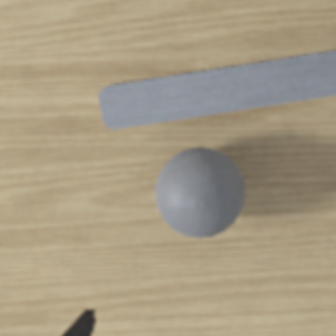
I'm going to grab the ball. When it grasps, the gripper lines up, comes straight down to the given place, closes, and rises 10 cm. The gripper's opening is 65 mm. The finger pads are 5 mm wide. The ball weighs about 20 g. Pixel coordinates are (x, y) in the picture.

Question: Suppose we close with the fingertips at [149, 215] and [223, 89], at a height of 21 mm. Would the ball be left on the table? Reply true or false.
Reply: true
